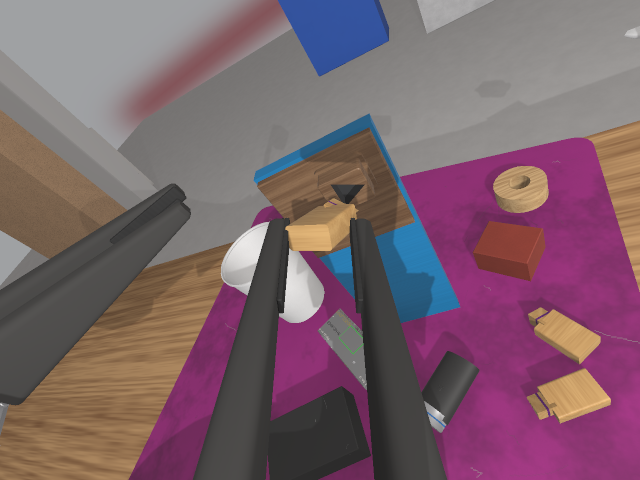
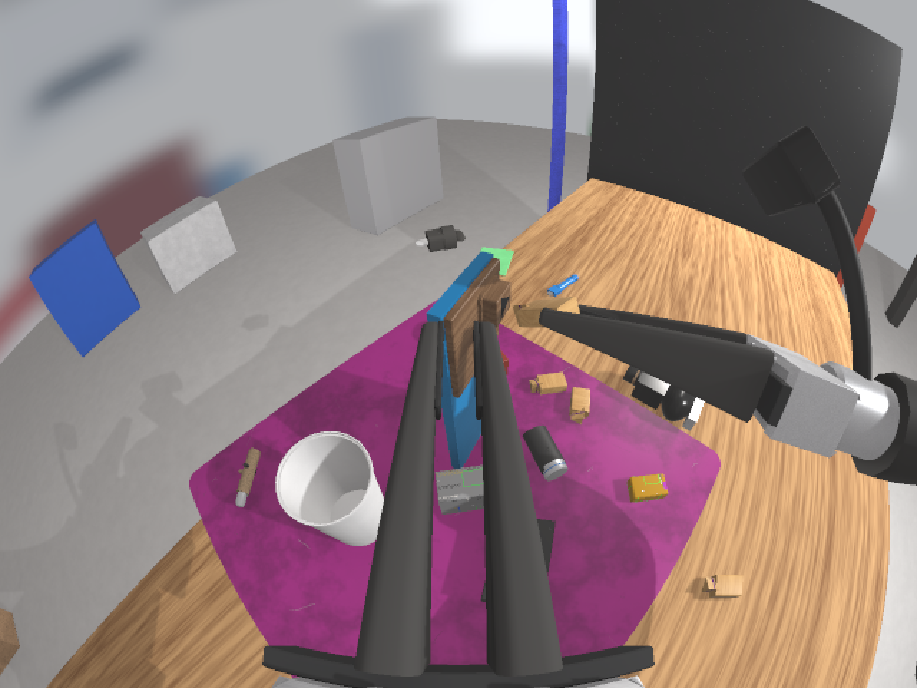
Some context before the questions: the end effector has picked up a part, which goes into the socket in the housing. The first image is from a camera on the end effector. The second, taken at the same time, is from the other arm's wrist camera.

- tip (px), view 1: [343, 211]
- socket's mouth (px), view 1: [346, 192]
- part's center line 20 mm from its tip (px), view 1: [325, 224]
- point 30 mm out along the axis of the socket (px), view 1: [350, 235]
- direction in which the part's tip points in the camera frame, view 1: [0.44, -0.36, 0.82]
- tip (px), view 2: [519, 314]
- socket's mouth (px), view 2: [504, 304]
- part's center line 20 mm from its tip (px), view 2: [545, 312]
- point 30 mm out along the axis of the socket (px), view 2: [551, 318]
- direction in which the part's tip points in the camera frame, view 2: [-0.61, -0.02, 0.79]
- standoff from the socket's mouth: 11.0 mm
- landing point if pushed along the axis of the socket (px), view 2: [502, 309]
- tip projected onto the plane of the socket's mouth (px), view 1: [342, 196]
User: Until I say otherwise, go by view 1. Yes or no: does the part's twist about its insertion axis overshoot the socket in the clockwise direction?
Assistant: Yes
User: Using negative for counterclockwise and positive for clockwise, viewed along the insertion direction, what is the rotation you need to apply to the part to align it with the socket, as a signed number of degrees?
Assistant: -12°
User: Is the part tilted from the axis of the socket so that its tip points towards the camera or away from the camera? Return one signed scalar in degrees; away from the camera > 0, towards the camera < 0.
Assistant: +25
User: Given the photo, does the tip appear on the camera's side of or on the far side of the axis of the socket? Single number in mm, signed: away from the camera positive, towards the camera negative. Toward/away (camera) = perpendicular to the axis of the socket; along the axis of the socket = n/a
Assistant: +2.3
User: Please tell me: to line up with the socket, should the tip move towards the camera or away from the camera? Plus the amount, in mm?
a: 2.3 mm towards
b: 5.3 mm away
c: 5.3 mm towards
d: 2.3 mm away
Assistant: a
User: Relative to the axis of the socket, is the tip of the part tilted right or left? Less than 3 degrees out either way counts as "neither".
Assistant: right
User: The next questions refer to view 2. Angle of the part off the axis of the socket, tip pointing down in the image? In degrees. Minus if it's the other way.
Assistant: +14
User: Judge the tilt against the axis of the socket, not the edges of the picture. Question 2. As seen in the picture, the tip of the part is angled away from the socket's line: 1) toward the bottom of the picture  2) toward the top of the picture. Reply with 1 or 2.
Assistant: 1
